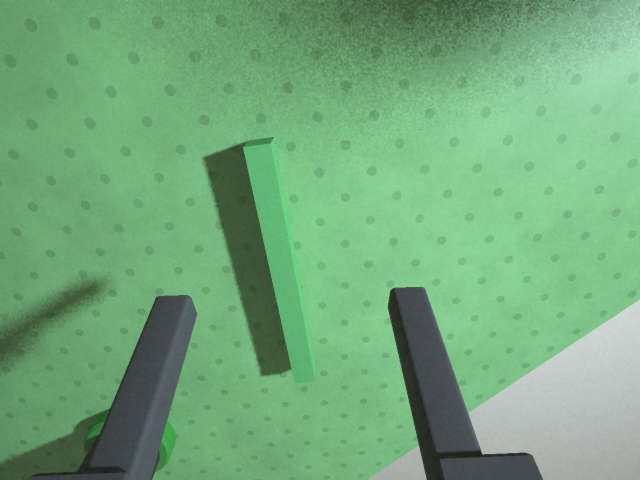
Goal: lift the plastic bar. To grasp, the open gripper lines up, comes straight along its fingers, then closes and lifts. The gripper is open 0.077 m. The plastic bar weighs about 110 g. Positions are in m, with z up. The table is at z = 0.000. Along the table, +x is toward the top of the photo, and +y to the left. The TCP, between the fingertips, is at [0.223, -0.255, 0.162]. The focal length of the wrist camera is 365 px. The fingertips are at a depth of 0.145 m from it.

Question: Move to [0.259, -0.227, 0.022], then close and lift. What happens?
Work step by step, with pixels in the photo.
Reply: Open fingertips: [204, 148] and [313, 145]
Their height above the table: 0.022 m
Way in: clear.
The fingers overlap it by 0.008 m from their tips.
Width at the pads: 0.019 m
Once gripped, the pads press on it head-on.
Weight: about 110 g
Center of mass: [285, 273]
The pads can hold that.
Answer: It's held firmly, and lifts cleanly.

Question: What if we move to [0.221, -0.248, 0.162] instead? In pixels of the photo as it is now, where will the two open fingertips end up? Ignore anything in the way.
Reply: [178, 310] and [371, 303]

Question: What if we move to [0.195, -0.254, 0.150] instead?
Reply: [209, 342] and [377, 336]

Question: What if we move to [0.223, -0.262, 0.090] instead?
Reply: [243, 232] and [376, 228]

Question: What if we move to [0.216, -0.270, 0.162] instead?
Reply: [234, 319] and [423, 312]

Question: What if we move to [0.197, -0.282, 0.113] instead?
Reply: [277, 292] and [416, 287]

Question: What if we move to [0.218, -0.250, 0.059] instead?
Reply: [233, 221] and [349, 217]

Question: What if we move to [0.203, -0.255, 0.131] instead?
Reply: [218, 303] and [373, 297]

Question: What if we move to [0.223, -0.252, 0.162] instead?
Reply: [186, 305] and [380, 298]
